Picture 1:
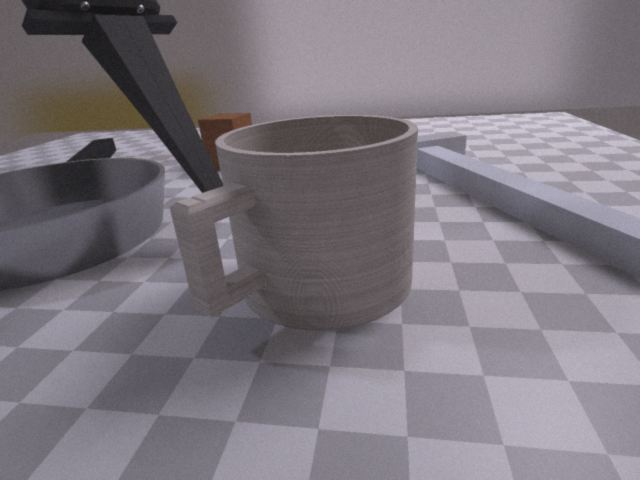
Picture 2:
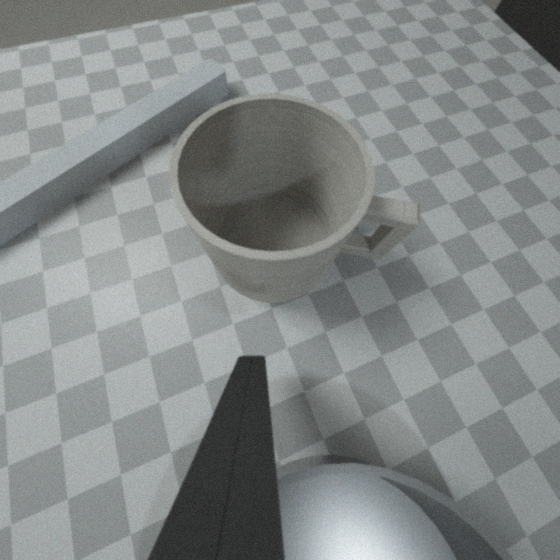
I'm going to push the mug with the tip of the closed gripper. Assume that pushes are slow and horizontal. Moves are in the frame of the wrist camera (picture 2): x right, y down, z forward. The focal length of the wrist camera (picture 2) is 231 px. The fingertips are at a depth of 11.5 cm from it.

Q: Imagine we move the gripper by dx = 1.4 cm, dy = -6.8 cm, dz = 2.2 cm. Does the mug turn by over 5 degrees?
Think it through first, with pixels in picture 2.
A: The push goes from (252, 358) to (280, 232).
In picture 2, it goes mostly up.
The center of mass is at (281, 223).
The push's line passes through the center of mass.
Pushing up, through the center of mass, slides it with almost no turn.
Answer: No.

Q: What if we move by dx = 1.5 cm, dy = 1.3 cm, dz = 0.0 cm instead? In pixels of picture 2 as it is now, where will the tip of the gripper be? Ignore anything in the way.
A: (281, 385)

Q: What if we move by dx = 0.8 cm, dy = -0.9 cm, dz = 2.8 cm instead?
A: (269, 328)

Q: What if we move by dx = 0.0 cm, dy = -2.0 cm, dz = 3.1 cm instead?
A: (258, 310)

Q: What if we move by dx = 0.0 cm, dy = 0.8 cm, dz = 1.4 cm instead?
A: (255, 365)

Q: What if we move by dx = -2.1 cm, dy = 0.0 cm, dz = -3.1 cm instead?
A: (184, 387)
